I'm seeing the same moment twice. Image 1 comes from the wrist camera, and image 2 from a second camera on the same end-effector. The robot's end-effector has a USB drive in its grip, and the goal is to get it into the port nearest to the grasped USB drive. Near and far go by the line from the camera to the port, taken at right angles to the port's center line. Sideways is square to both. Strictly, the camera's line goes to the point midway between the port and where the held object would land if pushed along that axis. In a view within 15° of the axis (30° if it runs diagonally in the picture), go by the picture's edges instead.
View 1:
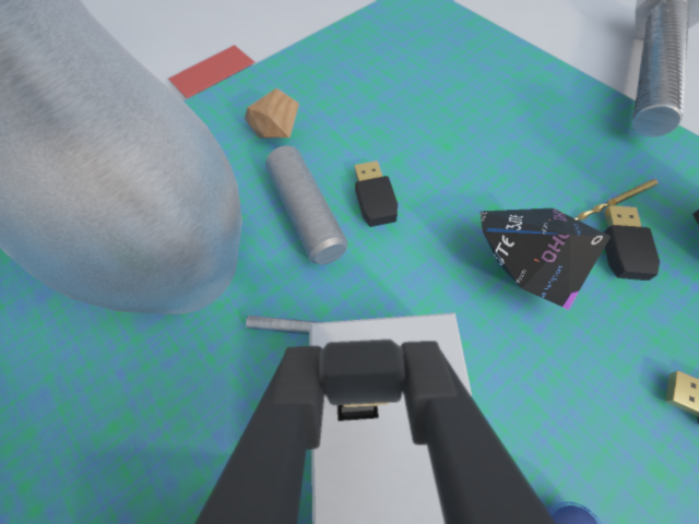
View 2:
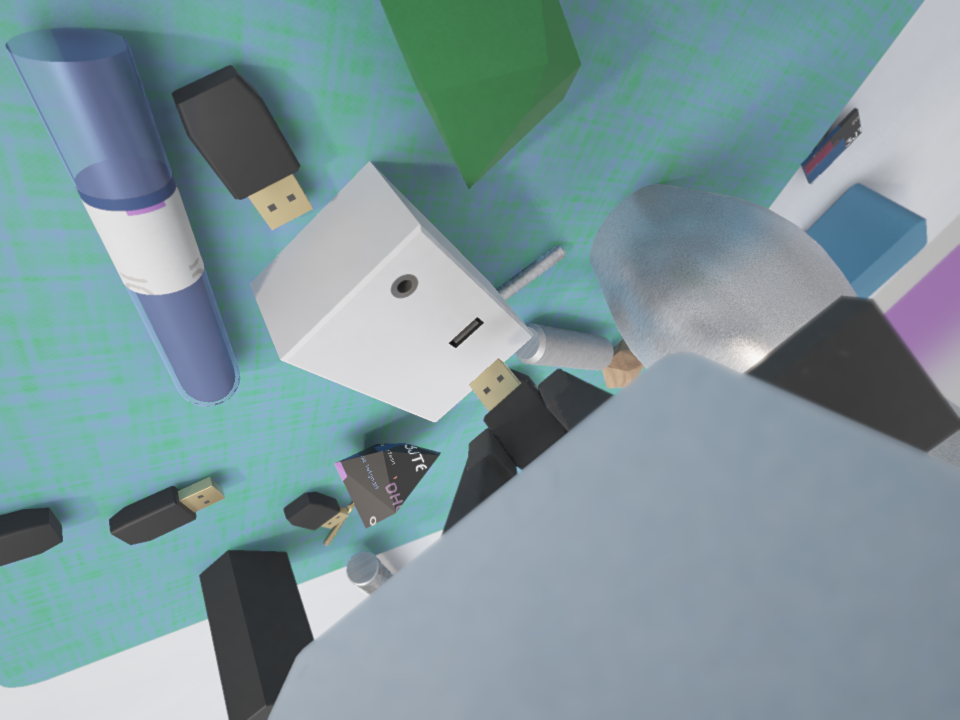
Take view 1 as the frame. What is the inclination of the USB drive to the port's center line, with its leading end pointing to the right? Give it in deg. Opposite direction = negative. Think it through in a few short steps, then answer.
Leading end at [366, 397]
30 mm back along its center line: [361, 364]
If it were straight, that would be at [366, 372]
The difference has a component of 4.7 px to the left
At about 4.97 px/mm, that's 4.7 / 4.97 = 0.9 mm
Its tail end leans asin(0.9 / 30) = 2° that way, so its leading end points to the right
Answer: +2
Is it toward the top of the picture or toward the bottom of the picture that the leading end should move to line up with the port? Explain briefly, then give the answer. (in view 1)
Leading end at [366, 397], port at [357, 411]
Gap along the axis ≈ 14.9 mm
Pushed straight in, it lands at [366, 405]
Its miss has a component of 5.6 px toward the top of the picture
Scale that way ≈ 3.52 px/mm
Offset = 5.6 / 3.52 = 1.6 mm
Answer: down
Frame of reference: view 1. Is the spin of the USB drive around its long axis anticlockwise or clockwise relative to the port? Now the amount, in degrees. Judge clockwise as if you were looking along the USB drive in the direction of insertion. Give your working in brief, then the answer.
Across its leading end, its midline runs from [343, 398] to [388, 396]
Matched to the port, that would run from [343, 399] to [388, 395]
So it's rolled about 2° clockwise
Answer: clockwise, 2°
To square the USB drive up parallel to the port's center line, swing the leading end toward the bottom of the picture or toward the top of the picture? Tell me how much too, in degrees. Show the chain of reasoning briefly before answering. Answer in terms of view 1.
Leading end at [366, 397]
30 mm back along its center line: [361, 364]
If it were straight, that would be at [366, 372]
The difference has a component of 7.8 px toward the top of the picture
At about 5.02 px/mm, that's 7.8 / 5.02 = 1.6 mm
Its tail end leans asin(1.6 / 30) = 3° that way, so its leading end points toward the bottom of the picture
Answer: up, 3°
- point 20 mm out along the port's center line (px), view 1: [356, 400]
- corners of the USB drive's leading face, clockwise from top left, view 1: [343, 389], [387, 387], [389, 405], [343, 407]
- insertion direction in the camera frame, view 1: [0.04, 0.47, 0.88]
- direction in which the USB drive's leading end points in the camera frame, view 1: [0.07, 0.52, 0.85]
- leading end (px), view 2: [486, 373]
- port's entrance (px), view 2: [466, 332]
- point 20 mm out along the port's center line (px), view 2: [499, 377]
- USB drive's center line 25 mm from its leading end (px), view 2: [535, 436]
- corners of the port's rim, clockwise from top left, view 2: [447, 343], [477, 316], [484, 322], [455, 348]
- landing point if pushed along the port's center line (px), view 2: [462, 340]
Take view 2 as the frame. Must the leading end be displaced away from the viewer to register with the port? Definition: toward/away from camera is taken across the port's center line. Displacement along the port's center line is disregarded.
no
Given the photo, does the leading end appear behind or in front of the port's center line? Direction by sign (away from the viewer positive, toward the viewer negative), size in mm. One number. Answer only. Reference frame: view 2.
+1.9
